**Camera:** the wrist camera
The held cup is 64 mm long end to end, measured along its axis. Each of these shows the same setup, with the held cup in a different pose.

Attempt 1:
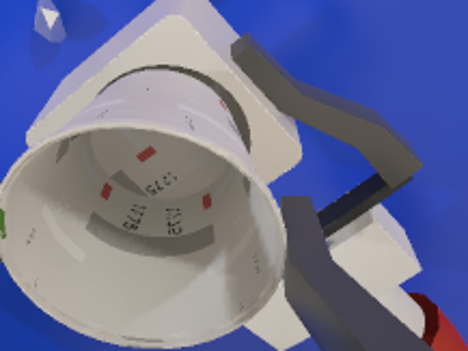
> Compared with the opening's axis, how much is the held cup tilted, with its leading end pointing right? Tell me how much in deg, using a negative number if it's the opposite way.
0
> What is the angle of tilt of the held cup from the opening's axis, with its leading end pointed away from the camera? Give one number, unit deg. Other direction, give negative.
0

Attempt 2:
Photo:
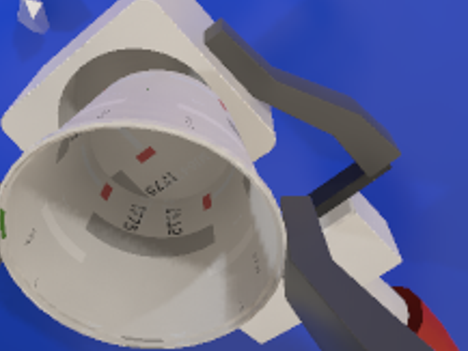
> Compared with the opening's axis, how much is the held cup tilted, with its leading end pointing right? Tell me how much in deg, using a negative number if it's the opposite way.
0
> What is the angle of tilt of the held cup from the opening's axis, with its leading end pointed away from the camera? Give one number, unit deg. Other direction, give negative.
0

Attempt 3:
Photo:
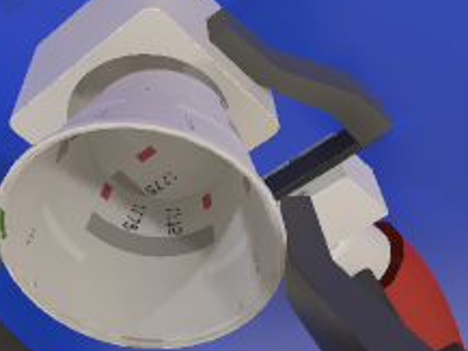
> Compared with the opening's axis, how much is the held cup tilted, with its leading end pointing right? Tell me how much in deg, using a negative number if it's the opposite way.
+5
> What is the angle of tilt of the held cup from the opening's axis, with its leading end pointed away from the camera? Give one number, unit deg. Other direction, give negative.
+13
